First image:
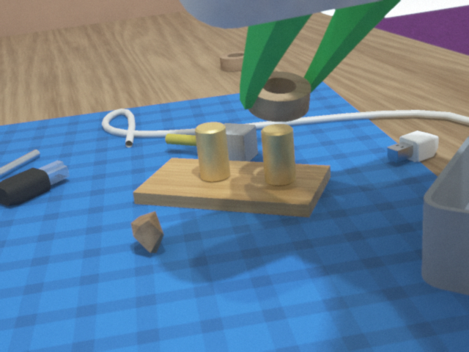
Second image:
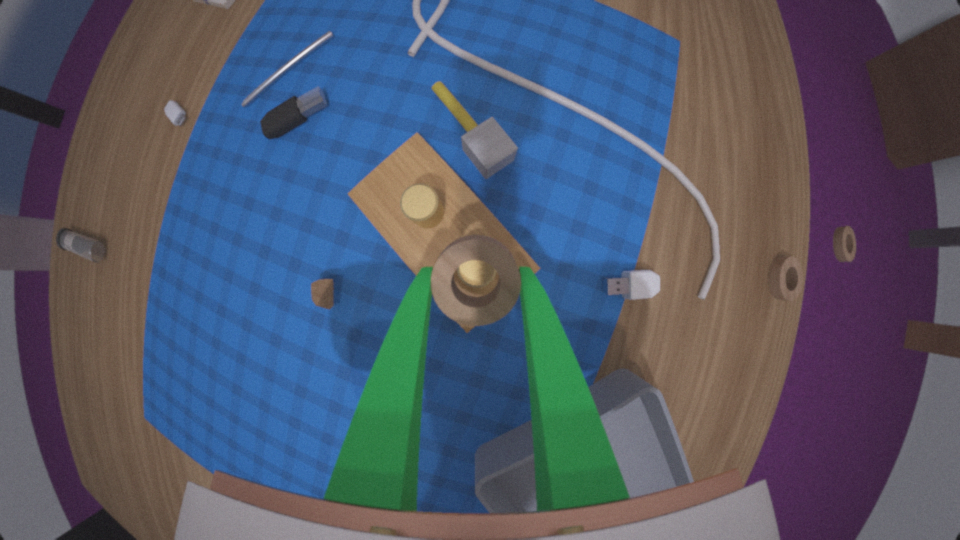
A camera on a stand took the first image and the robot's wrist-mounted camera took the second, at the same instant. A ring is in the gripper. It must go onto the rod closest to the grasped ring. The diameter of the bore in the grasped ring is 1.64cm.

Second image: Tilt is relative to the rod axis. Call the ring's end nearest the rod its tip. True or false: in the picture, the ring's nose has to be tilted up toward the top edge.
False
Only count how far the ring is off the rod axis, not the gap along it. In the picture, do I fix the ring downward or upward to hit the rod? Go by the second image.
Fix it upward in the picture.
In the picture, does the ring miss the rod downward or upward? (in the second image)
It misses downward in the picture.
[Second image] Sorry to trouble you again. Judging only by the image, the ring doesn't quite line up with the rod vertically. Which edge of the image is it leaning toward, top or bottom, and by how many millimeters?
Bottom, 3 mm
